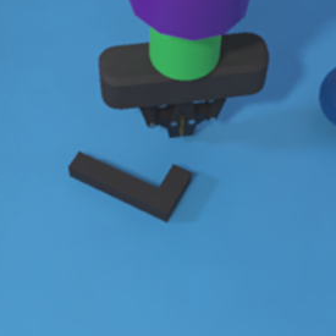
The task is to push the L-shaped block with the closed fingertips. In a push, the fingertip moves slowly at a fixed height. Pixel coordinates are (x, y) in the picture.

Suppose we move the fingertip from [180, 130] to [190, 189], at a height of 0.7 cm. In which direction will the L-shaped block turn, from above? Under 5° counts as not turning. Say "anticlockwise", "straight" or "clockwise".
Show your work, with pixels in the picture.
In the picture, it goes mostly down.
The center of mass is at [134, 186].
The push's line passes right of the center of mass.
Pushing down, right of the center of mass, turns it clockwise.
Answer: clockwise
